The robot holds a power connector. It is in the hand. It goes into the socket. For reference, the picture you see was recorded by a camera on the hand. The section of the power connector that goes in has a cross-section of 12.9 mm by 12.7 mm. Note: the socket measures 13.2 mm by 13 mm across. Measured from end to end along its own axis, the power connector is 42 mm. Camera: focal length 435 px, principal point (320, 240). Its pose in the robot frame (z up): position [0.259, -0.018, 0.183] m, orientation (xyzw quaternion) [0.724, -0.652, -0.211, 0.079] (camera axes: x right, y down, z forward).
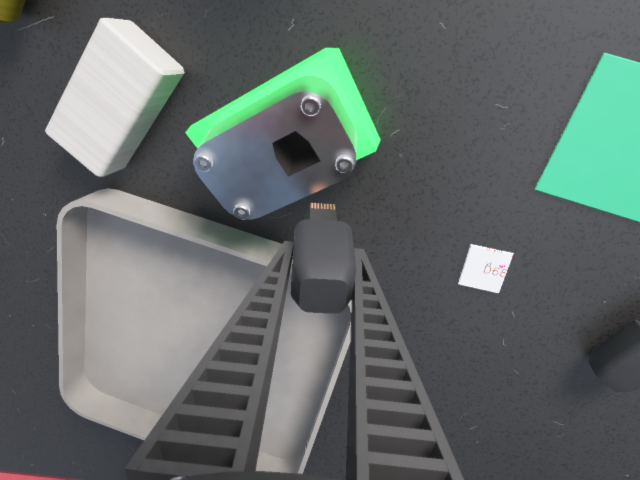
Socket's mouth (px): (294, 153)
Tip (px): (321, 218)
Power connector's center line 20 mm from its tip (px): (322, 251)
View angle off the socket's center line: 27°
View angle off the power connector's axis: 32°
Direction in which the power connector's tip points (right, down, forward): [-0.01, -0.56, 0.83]
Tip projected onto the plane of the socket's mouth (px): (322, 213)
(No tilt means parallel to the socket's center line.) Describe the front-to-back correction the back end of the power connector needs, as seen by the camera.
Leaning away from the camera
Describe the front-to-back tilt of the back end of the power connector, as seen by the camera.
Leaning toward the camera
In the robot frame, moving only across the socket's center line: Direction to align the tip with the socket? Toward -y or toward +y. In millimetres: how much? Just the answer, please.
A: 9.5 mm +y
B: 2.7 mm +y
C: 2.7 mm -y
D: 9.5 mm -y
A
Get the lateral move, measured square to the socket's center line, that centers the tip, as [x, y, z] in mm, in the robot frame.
[22.7, 9.5, 6.9]
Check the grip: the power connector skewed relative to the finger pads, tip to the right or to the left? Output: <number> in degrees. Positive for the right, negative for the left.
-4
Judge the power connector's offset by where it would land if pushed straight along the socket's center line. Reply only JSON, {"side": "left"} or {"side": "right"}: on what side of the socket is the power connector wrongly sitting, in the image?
{"side": "right"}
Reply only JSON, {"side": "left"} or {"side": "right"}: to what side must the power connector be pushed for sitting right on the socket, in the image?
{"side": "left"}
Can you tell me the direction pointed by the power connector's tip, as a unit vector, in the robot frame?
[0.18, 0.22, -0.96]
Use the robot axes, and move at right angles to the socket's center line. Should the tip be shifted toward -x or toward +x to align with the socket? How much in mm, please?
+x, 22.7 mm
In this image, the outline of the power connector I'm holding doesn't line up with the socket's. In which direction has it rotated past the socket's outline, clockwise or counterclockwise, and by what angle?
Clockwise, 34°.
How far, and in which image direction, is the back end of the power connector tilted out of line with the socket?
4° to the right
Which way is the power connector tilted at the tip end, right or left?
Left
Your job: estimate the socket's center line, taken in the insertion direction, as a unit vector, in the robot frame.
[0.23, 0.14, -0.96]
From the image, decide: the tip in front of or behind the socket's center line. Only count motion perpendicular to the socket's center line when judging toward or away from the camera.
Behind
